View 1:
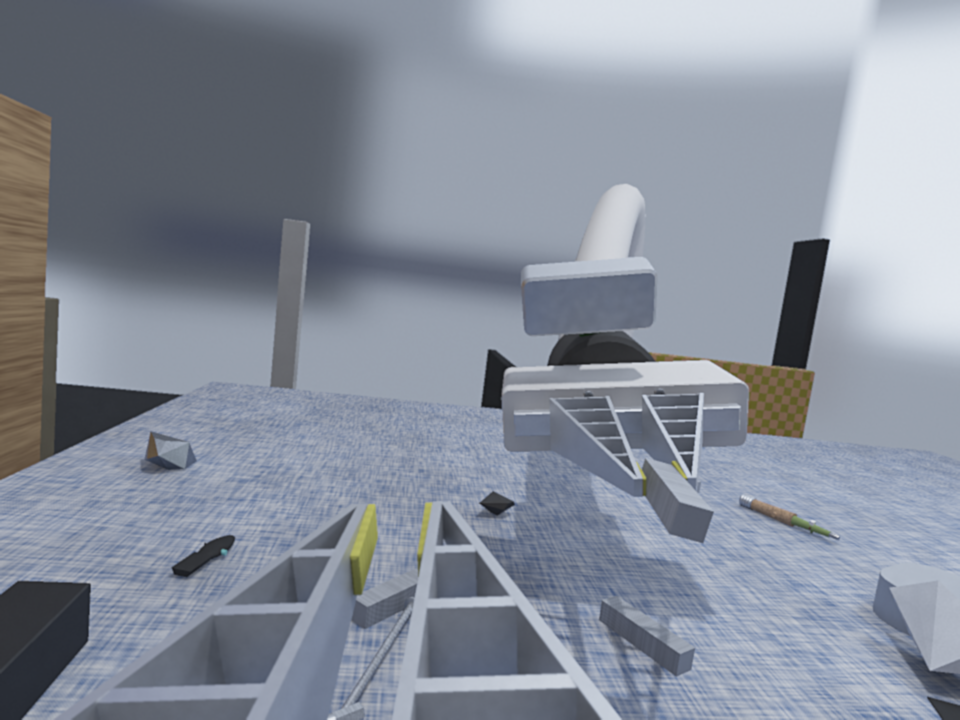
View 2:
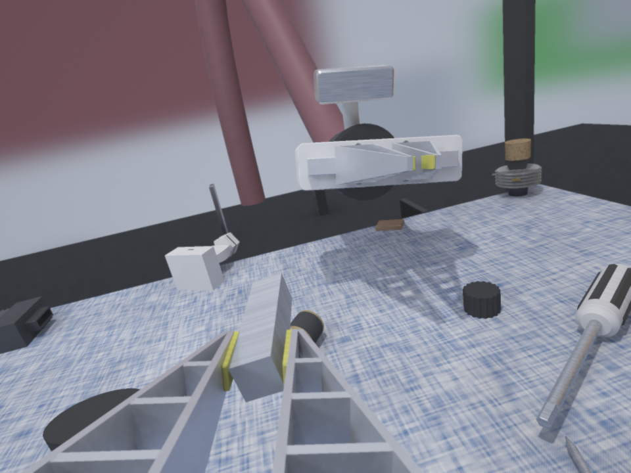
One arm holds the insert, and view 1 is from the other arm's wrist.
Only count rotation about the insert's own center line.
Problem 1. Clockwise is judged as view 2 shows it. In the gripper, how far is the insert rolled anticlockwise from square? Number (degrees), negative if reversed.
18

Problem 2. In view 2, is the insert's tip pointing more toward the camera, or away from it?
away

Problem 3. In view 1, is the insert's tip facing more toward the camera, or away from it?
toward

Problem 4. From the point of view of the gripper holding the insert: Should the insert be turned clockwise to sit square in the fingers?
yes

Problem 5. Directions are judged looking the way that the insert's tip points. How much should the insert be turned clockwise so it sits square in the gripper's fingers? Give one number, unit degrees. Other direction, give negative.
18

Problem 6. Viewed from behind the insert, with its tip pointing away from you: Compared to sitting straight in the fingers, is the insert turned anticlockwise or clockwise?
anticlockwise
